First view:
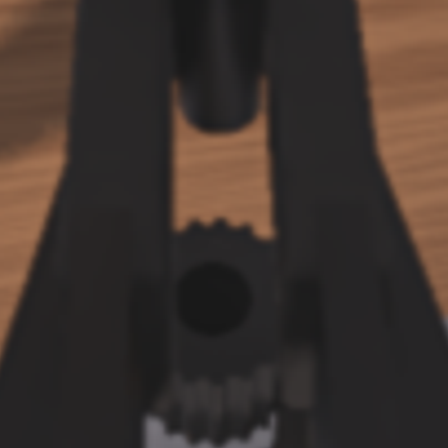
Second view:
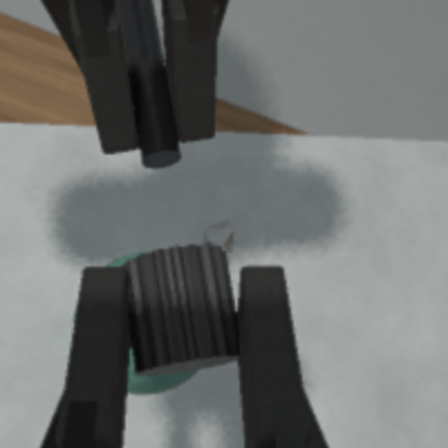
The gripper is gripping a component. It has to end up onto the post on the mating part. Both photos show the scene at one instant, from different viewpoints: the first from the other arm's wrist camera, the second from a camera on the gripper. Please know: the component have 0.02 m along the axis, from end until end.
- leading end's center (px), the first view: (212, 298)
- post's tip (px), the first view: (220, 99)
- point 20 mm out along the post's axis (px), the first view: (222, 200)
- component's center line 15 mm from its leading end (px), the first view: (213, 351)
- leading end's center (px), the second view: (173, 260)
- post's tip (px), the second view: (161, 160)
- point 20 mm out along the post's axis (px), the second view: (177, 251)
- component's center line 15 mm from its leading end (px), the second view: (186, 340)
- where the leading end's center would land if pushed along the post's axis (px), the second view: (152, 140)
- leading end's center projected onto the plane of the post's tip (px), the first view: (207, 185)

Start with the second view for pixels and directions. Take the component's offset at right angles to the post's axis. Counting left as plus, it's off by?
1.1 mm

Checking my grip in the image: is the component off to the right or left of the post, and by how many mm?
Left, 1.1 mm

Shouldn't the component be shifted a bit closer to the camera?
No

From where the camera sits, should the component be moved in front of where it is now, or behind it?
behind

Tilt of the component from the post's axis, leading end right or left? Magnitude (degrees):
right, 1°
